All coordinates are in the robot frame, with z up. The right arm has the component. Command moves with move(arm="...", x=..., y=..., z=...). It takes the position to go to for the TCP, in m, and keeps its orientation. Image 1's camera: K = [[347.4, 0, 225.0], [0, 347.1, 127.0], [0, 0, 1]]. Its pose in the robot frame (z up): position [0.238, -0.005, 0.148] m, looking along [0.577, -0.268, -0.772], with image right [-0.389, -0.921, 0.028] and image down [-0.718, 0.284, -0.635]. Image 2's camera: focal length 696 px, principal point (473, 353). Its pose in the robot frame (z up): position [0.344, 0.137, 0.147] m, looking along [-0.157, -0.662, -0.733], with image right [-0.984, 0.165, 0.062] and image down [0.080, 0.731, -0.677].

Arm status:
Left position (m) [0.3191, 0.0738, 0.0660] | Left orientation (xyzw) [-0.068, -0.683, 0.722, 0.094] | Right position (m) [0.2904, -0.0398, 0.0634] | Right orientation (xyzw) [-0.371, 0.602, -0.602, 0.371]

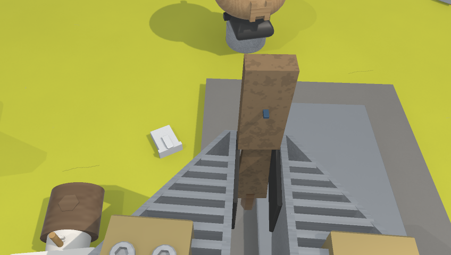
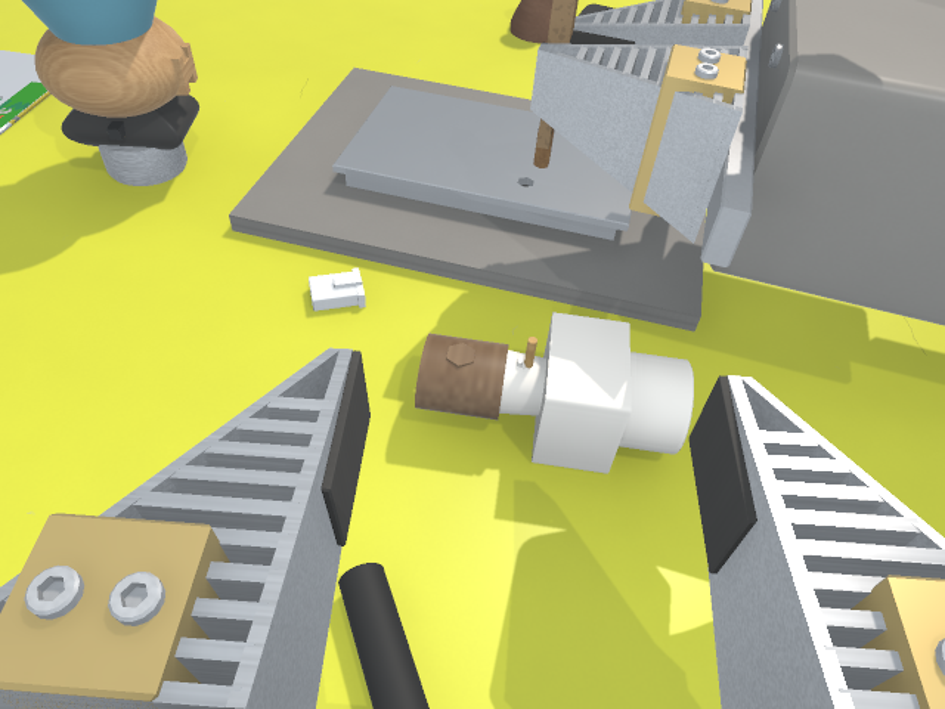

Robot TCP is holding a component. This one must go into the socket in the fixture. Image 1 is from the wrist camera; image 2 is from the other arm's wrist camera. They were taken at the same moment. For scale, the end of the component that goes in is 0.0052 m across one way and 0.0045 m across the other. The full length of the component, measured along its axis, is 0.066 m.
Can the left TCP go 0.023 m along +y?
move(arm="left", x=0.3191, y=0.0968, z=0.0660)
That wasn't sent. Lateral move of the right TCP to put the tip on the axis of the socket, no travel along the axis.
move(arm="right", x=0.2887, y=-0.0586, z=0.0634)
